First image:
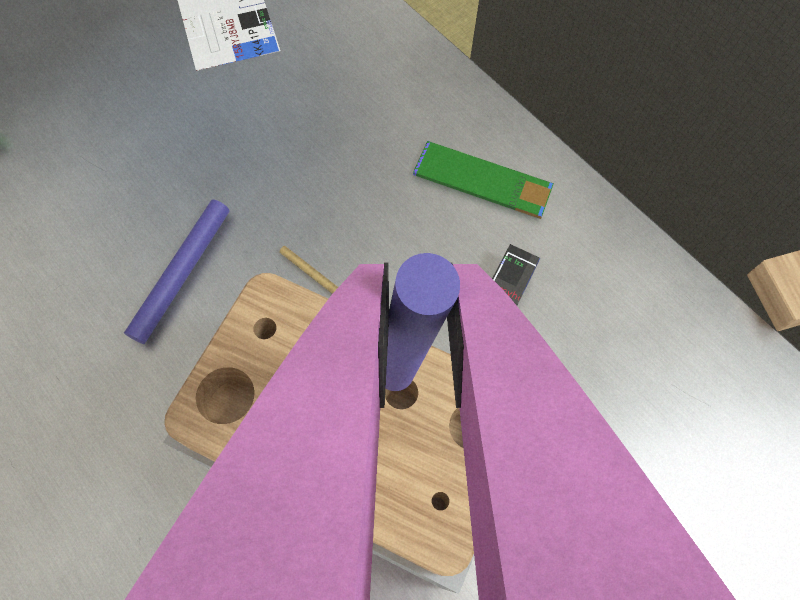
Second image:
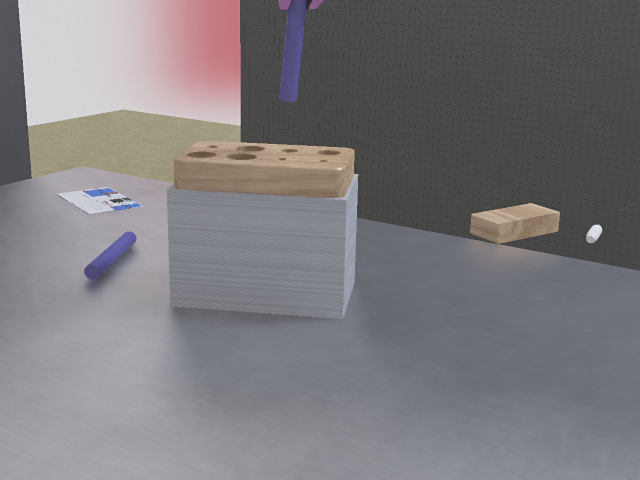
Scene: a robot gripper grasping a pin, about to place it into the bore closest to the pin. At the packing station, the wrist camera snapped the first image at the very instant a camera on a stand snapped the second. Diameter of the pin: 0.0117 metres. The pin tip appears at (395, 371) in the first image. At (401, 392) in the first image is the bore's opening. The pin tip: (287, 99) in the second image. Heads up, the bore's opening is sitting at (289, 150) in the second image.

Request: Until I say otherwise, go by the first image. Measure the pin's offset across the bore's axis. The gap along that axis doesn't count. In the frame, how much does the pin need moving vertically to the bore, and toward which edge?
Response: 2.9 mm, toward the top edge

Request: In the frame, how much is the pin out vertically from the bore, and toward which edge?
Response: 2.9 mm, toward the bottom edge

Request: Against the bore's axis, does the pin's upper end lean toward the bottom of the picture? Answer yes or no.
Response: yes

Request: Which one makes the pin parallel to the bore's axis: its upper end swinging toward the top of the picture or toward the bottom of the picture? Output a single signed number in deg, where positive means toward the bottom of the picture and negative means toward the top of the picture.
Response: -6

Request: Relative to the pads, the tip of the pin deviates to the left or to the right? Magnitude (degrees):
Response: left, 5 degrees

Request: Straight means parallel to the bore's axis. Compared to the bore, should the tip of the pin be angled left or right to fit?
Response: Right.

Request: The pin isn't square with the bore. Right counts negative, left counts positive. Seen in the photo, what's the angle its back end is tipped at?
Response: -4°

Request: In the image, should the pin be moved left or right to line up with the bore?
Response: Right

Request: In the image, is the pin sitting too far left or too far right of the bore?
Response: Left
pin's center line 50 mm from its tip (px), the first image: (409, 332)
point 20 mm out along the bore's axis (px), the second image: (289, 122)
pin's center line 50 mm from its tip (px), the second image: (295, 25)
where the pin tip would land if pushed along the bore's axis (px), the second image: (287, 151)
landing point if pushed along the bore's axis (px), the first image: (394, 400)

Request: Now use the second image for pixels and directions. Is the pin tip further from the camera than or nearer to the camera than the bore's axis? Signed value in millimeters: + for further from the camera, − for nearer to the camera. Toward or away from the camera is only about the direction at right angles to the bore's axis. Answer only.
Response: -3.4

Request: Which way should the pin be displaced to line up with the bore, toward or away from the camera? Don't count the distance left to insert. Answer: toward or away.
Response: away

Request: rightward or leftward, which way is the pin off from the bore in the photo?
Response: leftward

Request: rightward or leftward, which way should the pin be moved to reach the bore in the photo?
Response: rightward

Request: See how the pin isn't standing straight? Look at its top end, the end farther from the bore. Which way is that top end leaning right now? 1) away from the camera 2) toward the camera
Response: 2
